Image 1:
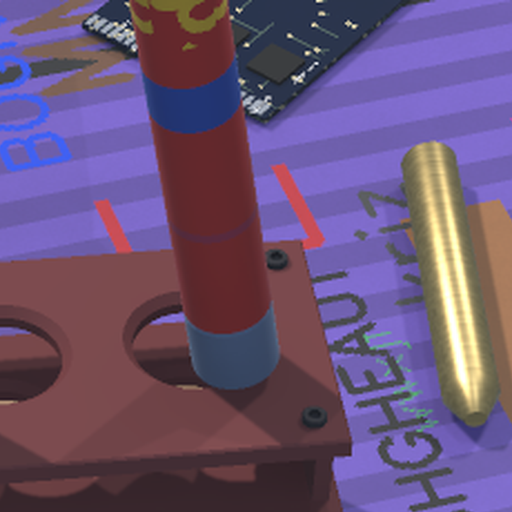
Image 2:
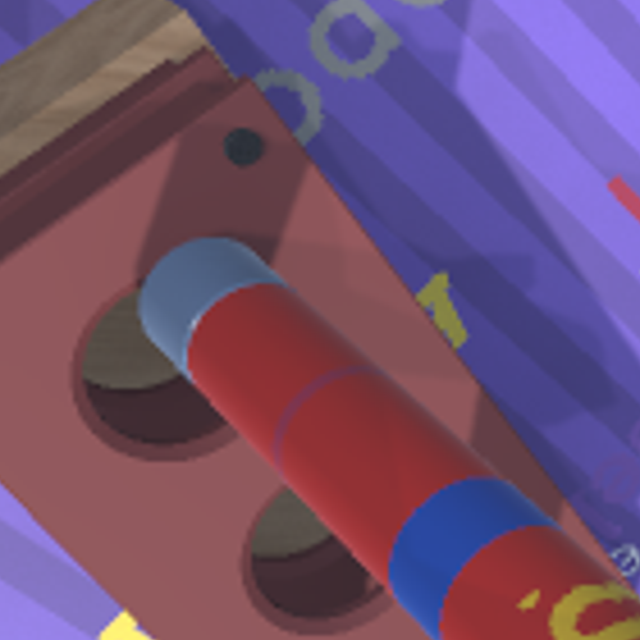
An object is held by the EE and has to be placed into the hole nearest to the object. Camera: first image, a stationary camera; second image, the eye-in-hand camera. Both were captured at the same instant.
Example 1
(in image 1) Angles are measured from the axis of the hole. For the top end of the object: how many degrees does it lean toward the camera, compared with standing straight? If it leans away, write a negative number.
+4.5°

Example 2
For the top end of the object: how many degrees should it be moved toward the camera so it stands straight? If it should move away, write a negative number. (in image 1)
-4.5°

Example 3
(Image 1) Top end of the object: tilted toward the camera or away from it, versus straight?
Toward

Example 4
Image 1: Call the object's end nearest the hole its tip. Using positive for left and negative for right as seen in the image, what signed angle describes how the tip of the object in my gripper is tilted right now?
-9.1°

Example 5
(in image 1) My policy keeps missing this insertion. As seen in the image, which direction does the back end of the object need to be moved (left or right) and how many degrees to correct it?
Right, 9.1 degrees

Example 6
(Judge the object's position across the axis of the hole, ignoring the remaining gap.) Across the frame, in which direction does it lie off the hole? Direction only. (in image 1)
right

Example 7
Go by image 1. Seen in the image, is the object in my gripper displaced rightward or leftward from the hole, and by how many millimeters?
Rightward, 8 mm

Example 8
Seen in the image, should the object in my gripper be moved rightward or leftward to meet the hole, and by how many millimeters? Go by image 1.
Leftward, 8 mm

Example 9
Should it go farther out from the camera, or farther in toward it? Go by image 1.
Farther out from the camera, 6 mm.

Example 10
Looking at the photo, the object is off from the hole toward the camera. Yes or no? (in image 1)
Yes
